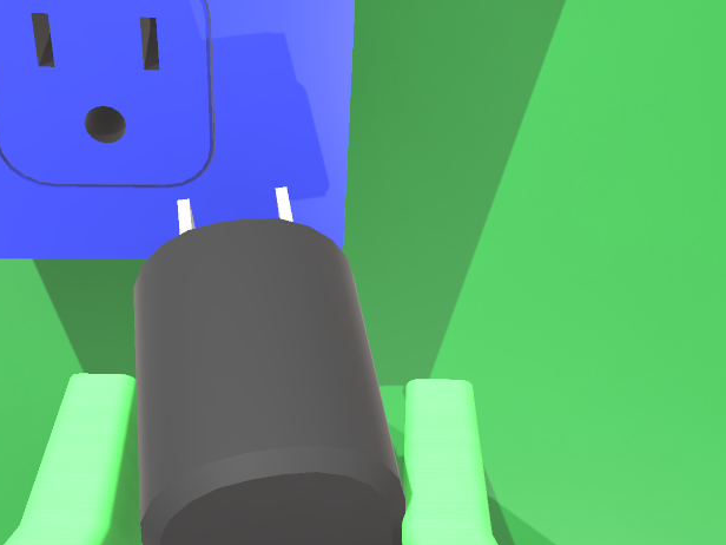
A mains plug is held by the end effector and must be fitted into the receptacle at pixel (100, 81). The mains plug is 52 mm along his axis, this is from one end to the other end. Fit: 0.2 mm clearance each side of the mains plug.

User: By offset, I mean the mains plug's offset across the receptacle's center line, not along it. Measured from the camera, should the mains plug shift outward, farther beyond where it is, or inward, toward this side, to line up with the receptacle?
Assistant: Inward
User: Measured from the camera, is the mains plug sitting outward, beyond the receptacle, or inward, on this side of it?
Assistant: Outward
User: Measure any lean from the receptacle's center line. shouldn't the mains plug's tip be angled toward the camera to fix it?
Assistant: no
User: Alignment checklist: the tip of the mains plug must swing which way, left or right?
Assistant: right
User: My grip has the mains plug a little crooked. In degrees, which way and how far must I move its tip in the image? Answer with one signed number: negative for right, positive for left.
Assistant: -5.2°
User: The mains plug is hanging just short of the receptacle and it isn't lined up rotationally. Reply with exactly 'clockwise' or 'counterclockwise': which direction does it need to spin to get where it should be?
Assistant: clockwise
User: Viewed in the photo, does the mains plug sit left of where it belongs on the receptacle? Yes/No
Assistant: No
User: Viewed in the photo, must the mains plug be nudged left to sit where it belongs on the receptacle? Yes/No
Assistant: Yes
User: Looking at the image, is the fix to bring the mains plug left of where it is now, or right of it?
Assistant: The fix is to bring it left.
